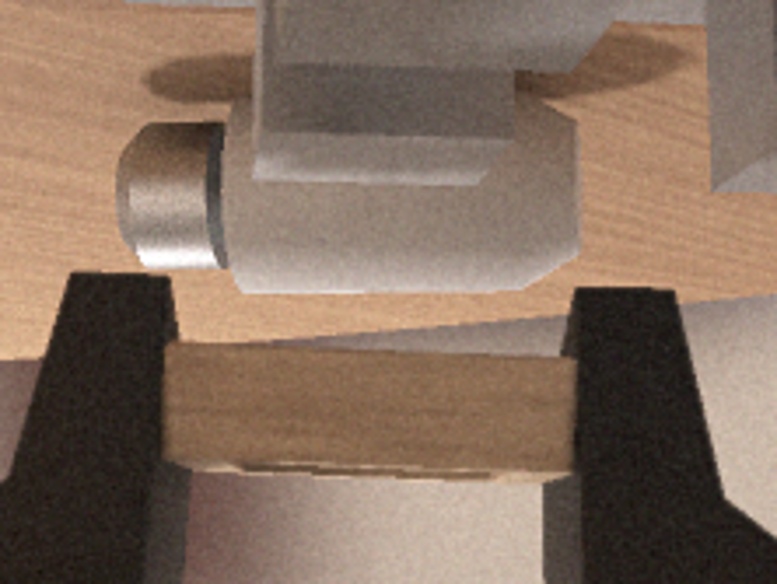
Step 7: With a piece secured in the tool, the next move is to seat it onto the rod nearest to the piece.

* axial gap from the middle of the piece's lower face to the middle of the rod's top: 11.4 mm
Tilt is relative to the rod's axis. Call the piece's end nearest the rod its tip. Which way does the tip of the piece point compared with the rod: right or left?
Right
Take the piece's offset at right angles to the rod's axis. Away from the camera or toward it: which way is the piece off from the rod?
away
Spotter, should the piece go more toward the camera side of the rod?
Yes
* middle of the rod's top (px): (375, 160)
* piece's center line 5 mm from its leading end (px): (367, 452)
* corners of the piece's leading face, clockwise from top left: (163, 339), (578, 356), (540, 389), (200, 375)
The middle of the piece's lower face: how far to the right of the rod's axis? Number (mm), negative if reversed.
-0.2
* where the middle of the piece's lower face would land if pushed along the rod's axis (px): (372, 177)
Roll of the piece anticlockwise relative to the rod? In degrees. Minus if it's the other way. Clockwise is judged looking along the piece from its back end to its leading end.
6
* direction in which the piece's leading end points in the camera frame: [0.04, -0.97, 0.23]
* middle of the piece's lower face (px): (370, 368)
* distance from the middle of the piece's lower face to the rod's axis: 5.1 mm
